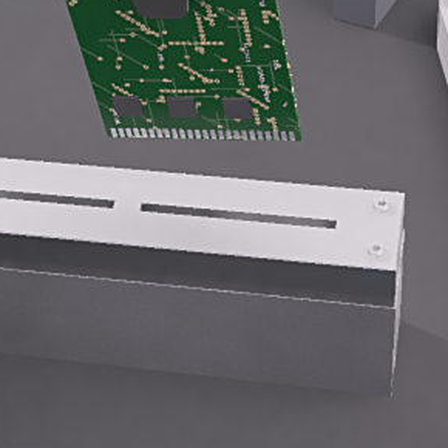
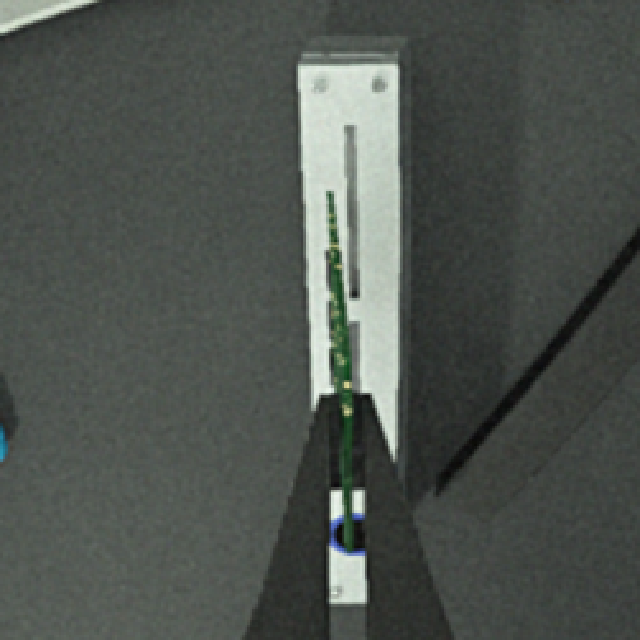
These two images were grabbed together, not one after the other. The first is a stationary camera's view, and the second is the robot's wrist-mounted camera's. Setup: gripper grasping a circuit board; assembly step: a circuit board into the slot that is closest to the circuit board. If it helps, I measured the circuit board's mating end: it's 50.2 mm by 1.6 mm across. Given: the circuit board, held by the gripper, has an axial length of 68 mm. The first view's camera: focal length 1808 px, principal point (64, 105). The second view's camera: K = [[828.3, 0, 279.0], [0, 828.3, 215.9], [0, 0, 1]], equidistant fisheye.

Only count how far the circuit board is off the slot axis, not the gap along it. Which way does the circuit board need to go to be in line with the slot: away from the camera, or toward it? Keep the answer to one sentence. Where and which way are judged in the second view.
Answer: It needs to go toward the camera.
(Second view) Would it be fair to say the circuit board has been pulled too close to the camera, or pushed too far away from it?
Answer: pushed
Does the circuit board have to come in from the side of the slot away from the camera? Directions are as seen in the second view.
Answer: Yes
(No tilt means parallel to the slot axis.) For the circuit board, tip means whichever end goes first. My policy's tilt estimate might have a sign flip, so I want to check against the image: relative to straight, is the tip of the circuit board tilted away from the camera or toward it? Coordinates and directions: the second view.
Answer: The tip is tilted toward the camera.
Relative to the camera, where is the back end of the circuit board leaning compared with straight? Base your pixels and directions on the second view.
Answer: Away from the camera
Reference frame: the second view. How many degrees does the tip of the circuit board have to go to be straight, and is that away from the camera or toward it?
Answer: 5°, away from the camera
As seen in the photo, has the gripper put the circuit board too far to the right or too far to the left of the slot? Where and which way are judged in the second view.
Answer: It has put it too far to the left.
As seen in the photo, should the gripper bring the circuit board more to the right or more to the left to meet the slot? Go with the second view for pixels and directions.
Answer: It should bring it more to the right.
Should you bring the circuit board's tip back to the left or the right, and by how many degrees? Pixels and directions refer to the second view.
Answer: The right, 6°
